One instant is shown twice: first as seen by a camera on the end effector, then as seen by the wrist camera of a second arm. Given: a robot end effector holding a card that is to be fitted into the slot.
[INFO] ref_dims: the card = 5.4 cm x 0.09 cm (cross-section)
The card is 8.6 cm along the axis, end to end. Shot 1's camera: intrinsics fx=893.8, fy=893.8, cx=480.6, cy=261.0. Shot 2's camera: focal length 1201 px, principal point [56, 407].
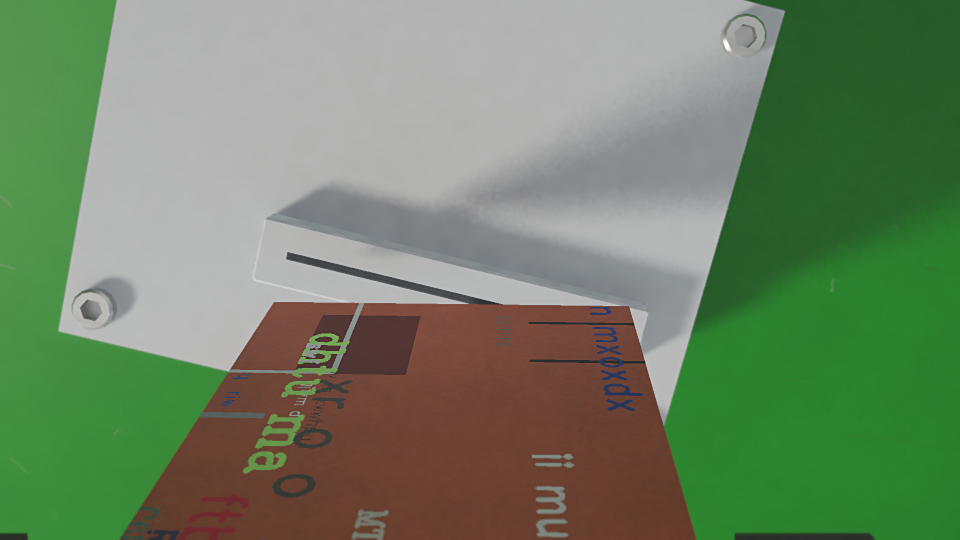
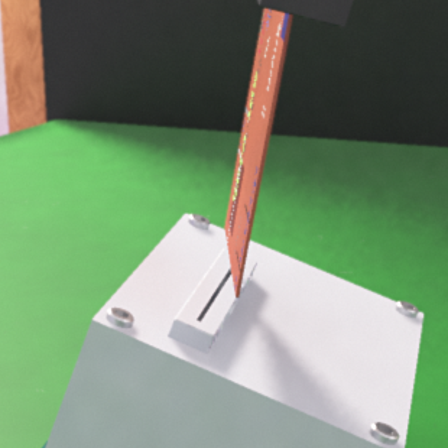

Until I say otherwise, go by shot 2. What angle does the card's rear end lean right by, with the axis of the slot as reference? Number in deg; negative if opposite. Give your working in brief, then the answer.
Tip at [231, 260]
50 mm back along its center line: [267, 66]
If it were straight, that would be at [307, 77]
The difference has a component of 41.9 px left
At about 4.14 px/mm, that's 41.9 / 4.14 = 10.1 mm
Its rear end leans asin(10.1 / 50) = 12° that way, so its tip points right
So: -12
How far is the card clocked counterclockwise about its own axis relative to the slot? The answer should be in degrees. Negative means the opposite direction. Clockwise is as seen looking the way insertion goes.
14
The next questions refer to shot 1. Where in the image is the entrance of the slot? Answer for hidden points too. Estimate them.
[451, 295]
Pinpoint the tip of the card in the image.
[450, 306]
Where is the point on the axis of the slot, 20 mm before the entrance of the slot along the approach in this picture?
[447, 324]
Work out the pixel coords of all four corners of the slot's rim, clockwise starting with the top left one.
[293, 253], [609, 330], [607, 337], [292, 261]
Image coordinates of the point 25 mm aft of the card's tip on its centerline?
[436, 385]
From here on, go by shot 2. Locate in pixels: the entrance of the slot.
[219, 287]
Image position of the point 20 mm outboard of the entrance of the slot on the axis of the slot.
[248, 219]
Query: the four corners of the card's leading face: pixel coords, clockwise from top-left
[224, 230], [227, 230], [238, 296], [234, 295]
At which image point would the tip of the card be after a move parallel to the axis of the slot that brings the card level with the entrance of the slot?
[219, 287]
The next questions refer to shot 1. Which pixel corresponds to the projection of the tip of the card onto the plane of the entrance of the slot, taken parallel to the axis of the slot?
[452, 295]
